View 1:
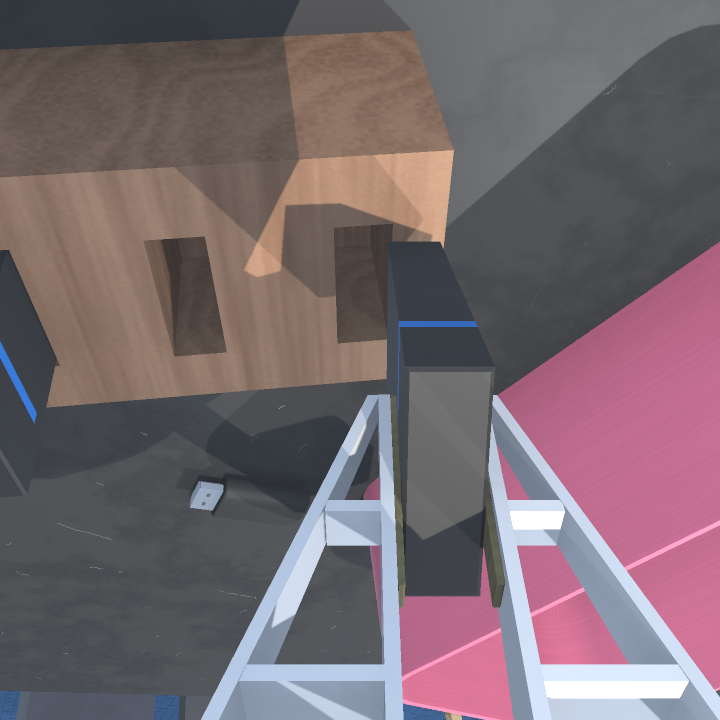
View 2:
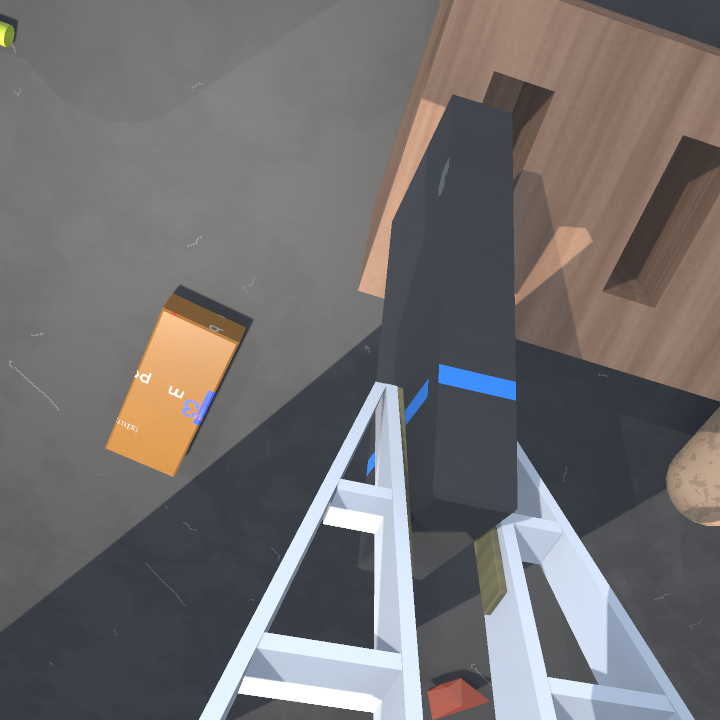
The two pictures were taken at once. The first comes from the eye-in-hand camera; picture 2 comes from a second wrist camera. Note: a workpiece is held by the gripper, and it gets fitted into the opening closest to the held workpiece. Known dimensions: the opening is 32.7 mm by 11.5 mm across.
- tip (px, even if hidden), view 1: (412, 317)
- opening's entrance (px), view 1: (363, 288)
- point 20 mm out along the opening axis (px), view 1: (374, 358)
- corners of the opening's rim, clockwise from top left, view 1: (333, 227), (392, 223), (388, 339), (337, 343)
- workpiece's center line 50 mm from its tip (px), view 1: (433, 427)
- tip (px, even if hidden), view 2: (446, 169)
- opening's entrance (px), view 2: (490, 168)
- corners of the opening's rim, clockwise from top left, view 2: (494, 71), (555, 91), (486, 255), (431, 237)
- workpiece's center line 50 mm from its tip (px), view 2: (433, 425)
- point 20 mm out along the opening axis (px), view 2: (499, 203)
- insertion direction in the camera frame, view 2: [0.07, -0.49, 0.87]
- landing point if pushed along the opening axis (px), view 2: (445, 154)
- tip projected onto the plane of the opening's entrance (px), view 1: (404, 284)

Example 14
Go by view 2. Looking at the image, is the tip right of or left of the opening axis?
left

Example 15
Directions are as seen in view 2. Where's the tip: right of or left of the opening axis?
left

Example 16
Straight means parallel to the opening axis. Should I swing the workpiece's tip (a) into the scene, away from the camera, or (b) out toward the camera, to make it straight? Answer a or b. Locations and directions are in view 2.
a

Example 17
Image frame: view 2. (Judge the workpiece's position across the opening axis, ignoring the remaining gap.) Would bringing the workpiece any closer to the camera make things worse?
Yes

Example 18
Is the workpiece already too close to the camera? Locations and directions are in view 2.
Yes

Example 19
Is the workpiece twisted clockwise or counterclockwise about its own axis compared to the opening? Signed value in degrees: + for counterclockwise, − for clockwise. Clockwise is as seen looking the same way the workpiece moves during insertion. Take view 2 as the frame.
-1

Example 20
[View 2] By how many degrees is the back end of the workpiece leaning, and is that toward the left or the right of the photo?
8°, toward the left.
